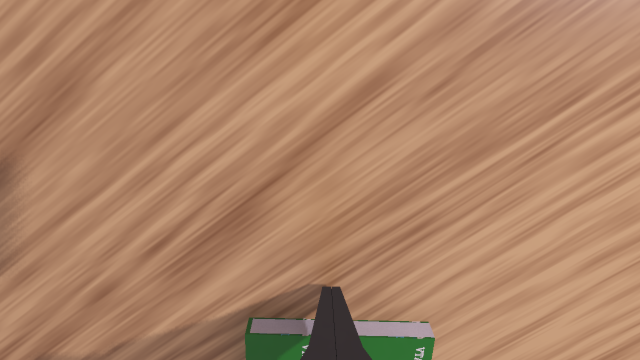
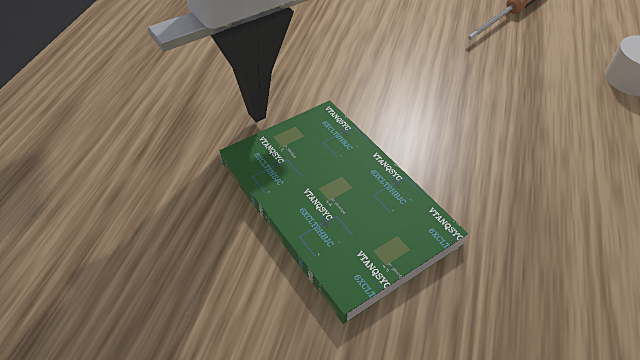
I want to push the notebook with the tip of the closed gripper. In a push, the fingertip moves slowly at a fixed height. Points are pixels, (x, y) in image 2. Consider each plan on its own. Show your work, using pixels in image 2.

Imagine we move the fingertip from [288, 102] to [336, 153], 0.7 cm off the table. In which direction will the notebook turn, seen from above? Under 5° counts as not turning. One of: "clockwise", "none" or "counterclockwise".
Center of mass: [335, 195]
Looking along the push, its line passes 2.1 cm left of the center of mass.
Pushing on the left turns it clockwise.
Answer: clockwise

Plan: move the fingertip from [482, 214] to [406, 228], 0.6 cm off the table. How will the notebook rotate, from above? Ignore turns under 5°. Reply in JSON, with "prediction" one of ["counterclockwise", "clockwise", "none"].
Center of mass: [335, 195]
Looking along the push, its line passes 3.3 cm left of the center of mass.
Pushing on the left turns it clockwise.
Answer: {"prediction": "clockwise"}
